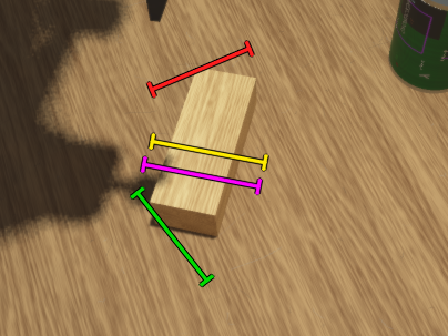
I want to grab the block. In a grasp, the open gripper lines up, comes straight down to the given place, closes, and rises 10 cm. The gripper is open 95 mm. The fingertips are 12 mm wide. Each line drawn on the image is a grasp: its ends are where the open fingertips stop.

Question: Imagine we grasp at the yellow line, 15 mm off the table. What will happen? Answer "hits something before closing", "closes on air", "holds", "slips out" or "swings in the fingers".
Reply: holds
